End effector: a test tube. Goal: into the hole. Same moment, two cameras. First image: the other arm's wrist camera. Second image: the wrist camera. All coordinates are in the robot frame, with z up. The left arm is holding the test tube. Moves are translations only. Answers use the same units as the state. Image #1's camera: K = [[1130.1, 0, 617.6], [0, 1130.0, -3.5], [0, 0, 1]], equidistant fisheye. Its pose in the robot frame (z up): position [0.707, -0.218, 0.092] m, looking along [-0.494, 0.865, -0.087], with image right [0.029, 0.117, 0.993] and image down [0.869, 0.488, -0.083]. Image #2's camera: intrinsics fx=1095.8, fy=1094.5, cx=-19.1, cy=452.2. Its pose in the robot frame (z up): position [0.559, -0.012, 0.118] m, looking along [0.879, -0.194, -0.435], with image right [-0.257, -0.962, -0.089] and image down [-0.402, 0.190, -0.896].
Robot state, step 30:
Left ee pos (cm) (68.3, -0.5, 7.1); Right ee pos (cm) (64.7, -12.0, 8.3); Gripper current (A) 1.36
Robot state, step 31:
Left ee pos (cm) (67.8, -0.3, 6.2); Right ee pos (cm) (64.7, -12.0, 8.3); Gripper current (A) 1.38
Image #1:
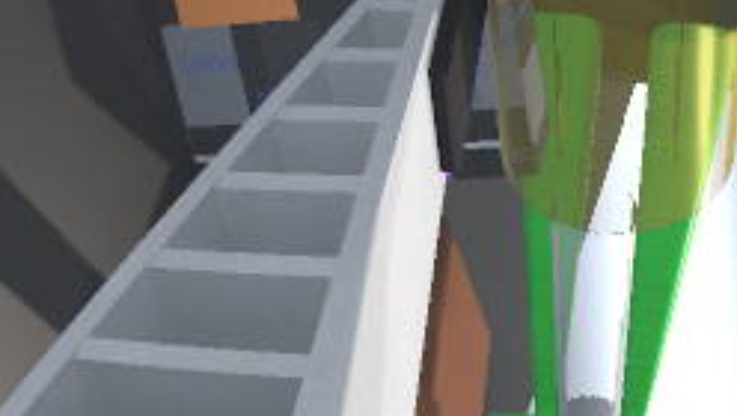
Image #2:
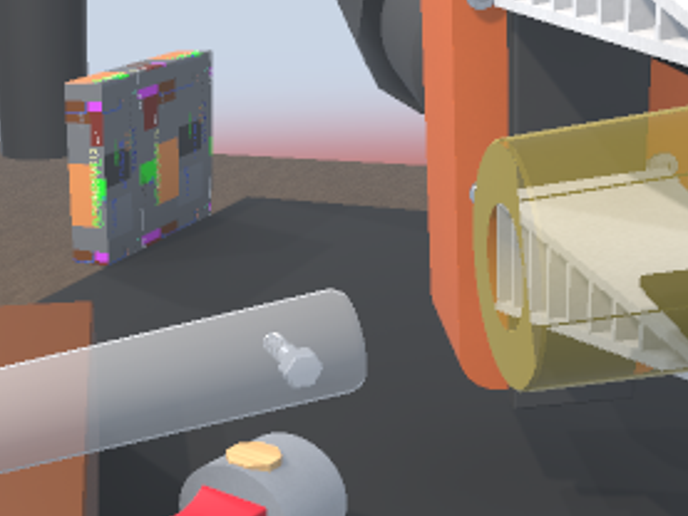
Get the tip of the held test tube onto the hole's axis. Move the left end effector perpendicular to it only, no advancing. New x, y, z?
(68.4, -0.5, 6.5)
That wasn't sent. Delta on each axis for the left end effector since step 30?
(-0.5, 0.2, -0.9)
